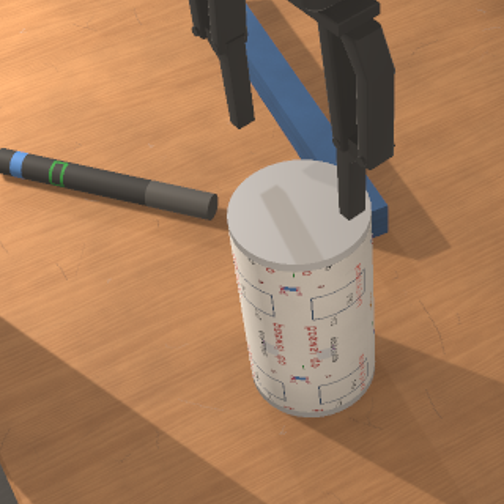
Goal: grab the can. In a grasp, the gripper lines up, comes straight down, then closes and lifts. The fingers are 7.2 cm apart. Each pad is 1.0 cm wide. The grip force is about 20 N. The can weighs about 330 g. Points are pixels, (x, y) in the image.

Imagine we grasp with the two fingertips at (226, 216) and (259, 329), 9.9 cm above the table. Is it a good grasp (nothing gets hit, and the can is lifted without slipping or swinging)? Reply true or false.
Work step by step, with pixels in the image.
Way in: clear.
The fingers overlap it by 2.3 cm from their tips.
They only catch its edge, so the first finger pushes it aside.
Answer: false
